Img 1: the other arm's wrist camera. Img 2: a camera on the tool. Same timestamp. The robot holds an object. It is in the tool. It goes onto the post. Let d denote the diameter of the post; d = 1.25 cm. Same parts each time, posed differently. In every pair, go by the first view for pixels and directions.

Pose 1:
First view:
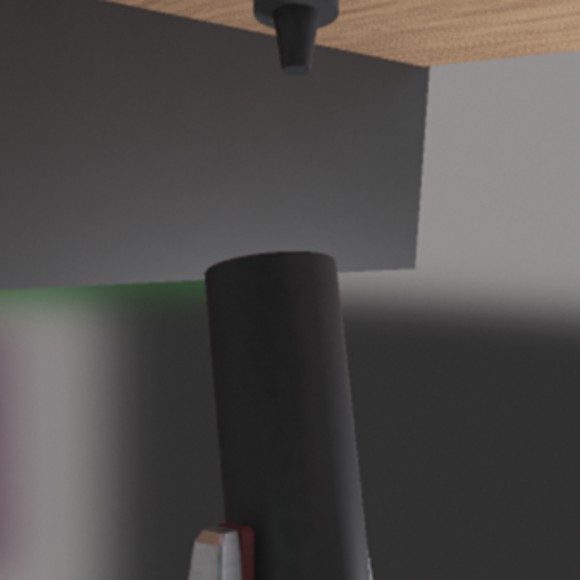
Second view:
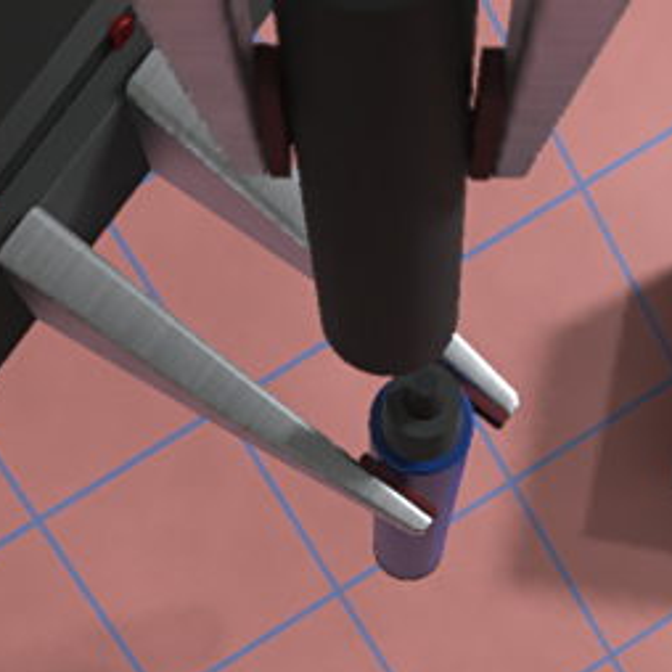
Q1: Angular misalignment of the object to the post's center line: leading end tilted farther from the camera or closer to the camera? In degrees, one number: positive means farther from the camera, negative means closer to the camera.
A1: 6
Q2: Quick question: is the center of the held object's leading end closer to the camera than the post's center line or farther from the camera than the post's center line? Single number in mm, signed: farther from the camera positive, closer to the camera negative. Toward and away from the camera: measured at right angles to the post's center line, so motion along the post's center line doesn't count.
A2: -4.0
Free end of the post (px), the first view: [296, 71]
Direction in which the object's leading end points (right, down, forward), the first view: [-0.10, -0.99, 0.14]

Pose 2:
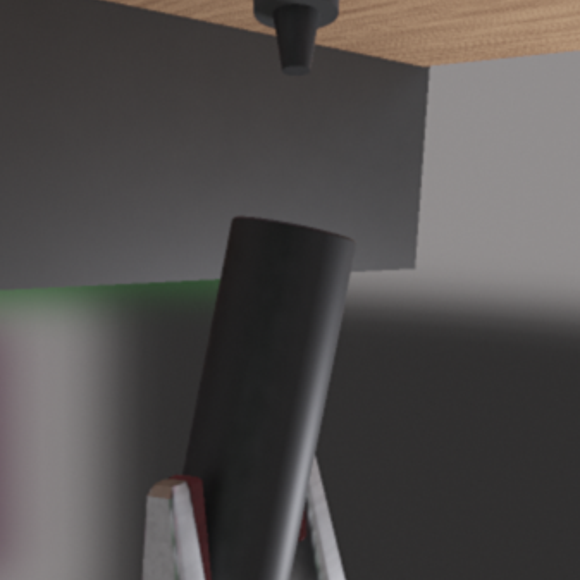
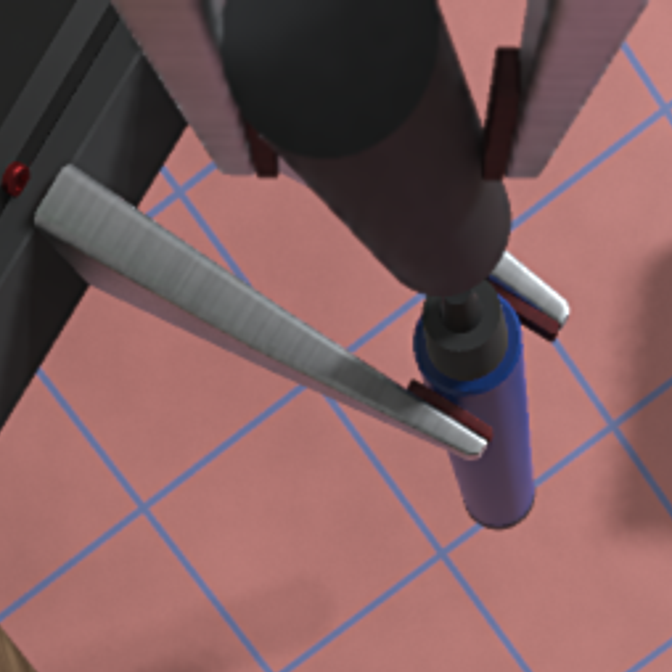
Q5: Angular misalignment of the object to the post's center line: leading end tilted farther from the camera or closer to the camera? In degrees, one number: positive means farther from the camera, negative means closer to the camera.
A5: -3
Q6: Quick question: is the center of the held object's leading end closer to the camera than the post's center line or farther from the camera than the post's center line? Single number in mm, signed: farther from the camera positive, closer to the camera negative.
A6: 0.1
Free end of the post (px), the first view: [296, 71]
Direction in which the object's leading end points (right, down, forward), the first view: [0.19, -0.98, -0.03]

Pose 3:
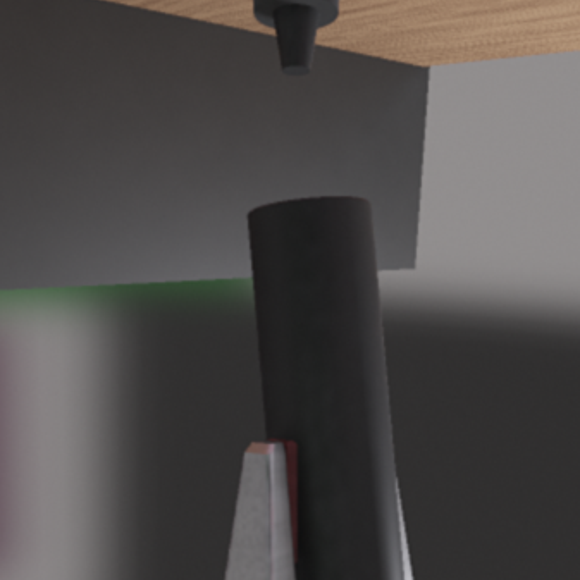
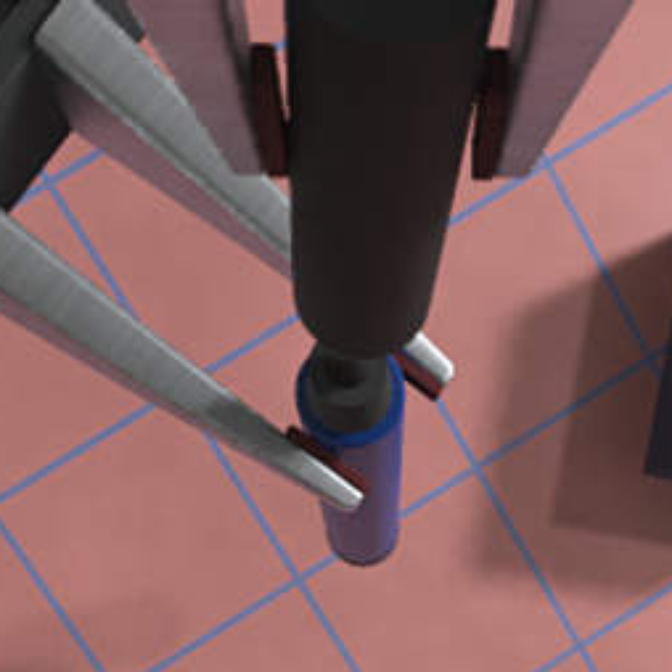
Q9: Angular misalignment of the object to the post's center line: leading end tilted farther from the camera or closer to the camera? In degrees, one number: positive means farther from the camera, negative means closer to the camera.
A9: -1
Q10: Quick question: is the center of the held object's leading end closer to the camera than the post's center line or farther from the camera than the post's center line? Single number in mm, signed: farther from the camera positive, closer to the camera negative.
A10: 1.8
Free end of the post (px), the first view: [296, 71]
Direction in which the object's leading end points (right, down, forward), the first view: [-0.09, -1.00, 0.02]

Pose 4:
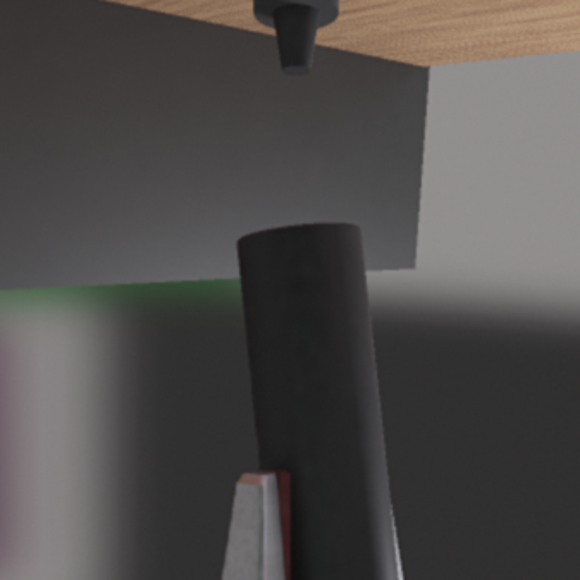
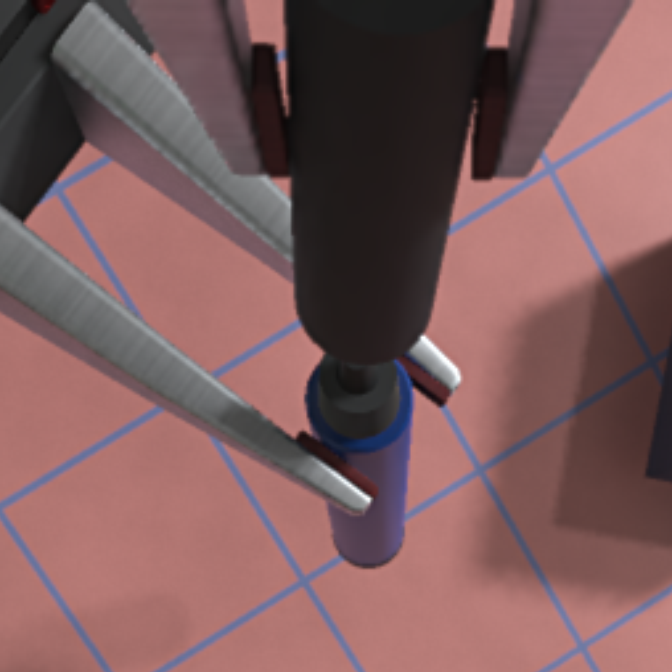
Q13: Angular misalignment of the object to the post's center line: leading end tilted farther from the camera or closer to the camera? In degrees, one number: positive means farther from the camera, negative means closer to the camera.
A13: 0
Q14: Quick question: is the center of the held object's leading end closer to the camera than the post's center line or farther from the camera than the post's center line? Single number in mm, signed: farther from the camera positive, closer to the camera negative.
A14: 1.5
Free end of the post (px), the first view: [296, 71]
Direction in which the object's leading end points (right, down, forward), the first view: [-0.10, -0.99, 0.04]
